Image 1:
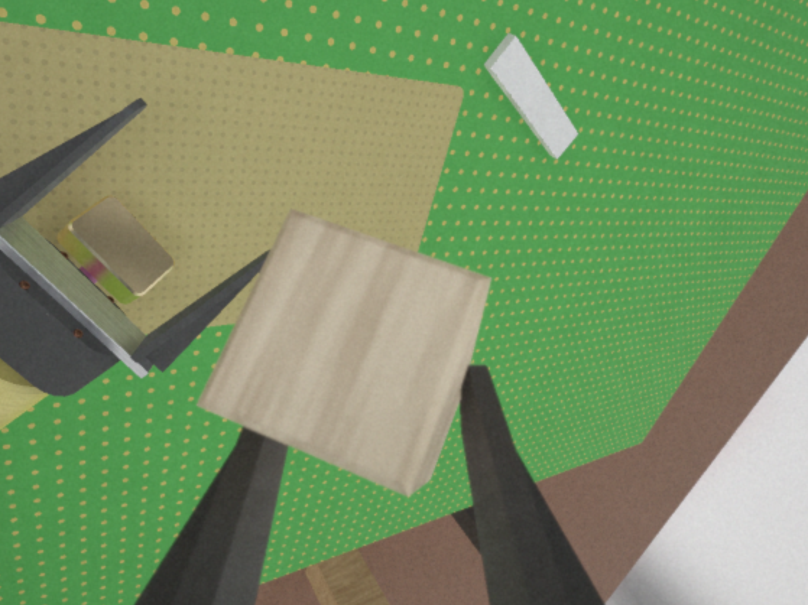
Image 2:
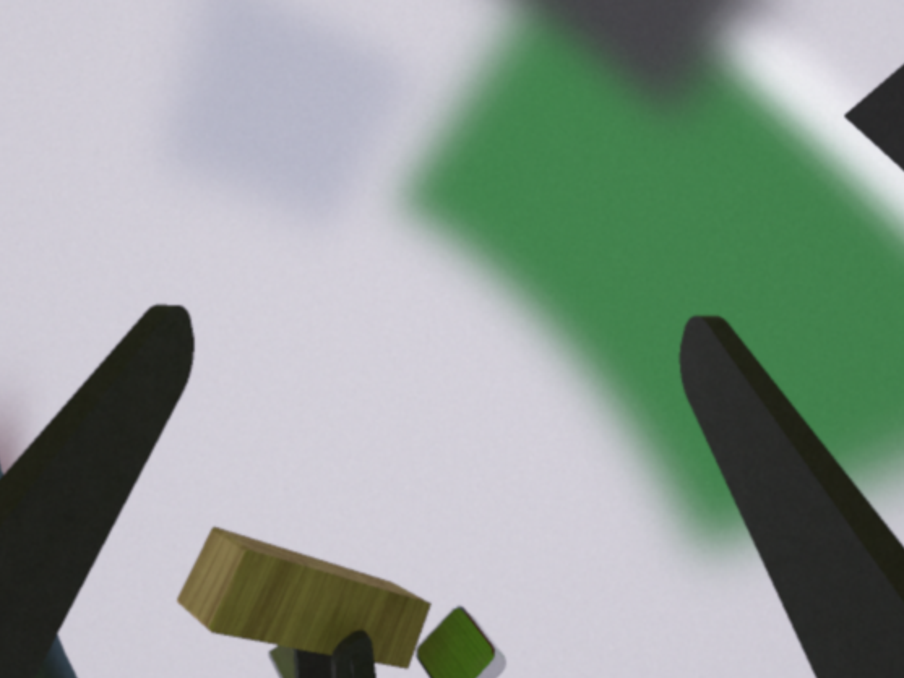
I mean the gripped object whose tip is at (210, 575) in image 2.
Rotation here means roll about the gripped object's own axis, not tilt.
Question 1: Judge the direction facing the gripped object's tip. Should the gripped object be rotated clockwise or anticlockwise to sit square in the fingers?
clockwise
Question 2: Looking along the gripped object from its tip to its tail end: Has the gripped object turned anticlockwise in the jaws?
yes
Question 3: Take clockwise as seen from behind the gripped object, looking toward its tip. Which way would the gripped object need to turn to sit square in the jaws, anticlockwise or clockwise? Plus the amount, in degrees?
21 deg anticlockwise
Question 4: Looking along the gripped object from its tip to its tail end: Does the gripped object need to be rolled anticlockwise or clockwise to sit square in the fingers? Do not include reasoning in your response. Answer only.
clockwise
